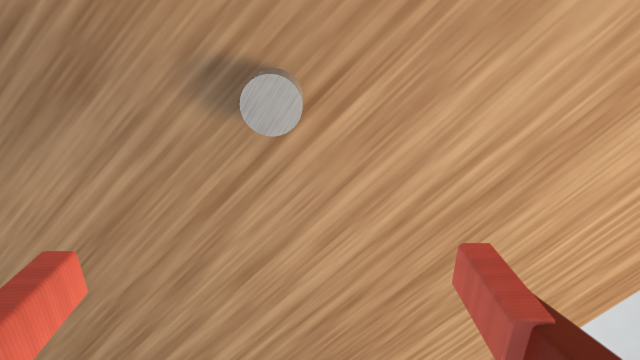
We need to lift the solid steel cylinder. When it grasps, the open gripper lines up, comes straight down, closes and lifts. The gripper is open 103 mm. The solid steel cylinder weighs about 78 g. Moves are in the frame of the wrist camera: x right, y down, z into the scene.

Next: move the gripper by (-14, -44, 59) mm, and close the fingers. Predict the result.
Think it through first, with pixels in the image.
Open fingertips: (137, 137) and (373, 135)
Their height above the table: 11 mm
Way in: clear.
The fingers overlap it by 9 mm from their tips.
They only catch its edge, so the first finger pushes it aside.
Answer: A finger catches its edge, and pushes it aside.

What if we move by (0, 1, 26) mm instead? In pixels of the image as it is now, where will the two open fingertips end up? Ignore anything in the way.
(131, 257) and (428, 251)

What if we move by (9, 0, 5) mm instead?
(124, 267) and (477, 260)
